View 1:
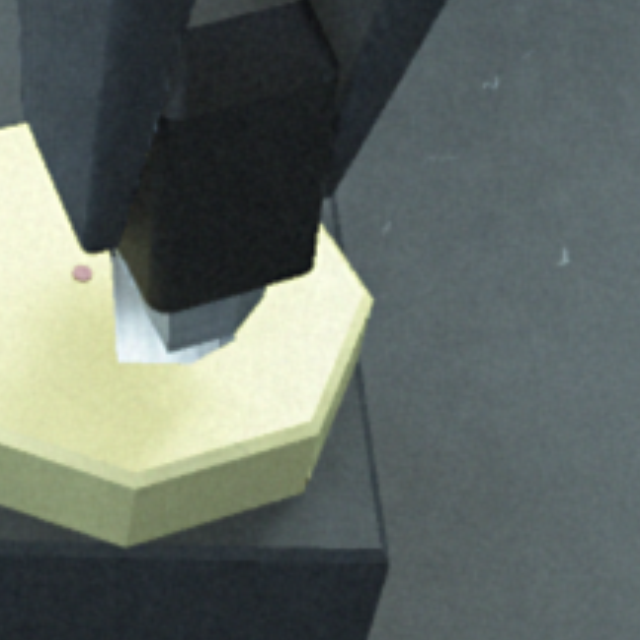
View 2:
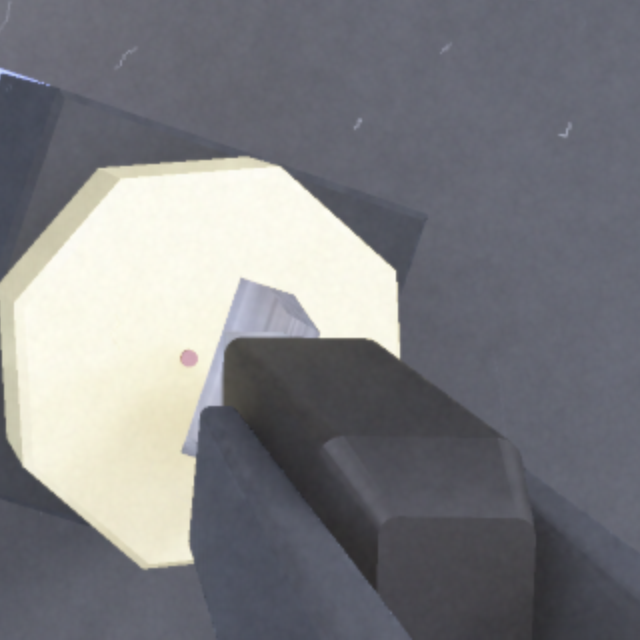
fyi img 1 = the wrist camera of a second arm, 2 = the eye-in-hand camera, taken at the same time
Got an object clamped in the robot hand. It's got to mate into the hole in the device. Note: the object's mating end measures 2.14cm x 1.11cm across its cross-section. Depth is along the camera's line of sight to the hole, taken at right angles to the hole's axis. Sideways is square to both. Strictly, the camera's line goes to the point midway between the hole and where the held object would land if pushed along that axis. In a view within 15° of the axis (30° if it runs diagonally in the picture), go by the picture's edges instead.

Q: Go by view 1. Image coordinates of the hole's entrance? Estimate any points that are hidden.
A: [171, 279]
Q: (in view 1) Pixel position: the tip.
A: [178, 254]
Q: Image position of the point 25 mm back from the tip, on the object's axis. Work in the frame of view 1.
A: [189, 62]
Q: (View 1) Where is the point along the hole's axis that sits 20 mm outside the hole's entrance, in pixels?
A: [196, 124]
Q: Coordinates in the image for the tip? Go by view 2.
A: [270, 425]
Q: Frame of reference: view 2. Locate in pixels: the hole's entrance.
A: [255, 379]
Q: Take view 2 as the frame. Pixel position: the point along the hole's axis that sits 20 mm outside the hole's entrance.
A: [344, 446]
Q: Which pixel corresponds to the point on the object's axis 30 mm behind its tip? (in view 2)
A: [395, 570]
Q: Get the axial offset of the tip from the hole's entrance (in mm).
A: 6.6 mm
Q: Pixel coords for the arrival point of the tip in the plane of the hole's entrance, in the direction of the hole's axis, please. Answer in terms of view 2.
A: [244, 404]
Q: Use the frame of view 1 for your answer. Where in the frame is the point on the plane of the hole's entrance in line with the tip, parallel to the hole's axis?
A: [170, 303]
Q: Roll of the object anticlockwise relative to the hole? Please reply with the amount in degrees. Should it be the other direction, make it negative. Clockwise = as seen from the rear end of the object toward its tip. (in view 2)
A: 19
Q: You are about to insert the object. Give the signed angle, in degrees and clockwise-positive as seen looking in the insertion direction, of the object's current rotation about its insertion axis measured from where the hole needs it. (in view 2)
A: -19°
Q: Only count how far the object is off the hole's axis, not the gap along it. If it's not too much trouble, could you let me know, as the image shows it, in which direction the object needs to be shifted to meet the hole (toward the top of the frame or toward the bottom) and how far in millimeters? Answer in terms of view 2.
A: Toward the top of the frame, 3.1 mm
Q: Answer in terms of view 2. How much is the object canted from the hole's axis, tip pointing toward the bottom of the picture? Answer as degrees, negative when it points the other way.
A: -5
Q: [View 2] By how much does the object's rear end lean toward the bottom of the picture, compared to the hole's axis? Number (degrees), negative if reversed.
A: 5
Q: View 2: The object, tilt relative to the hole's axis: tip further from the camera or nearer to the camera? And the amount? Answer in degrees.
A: further, 3°
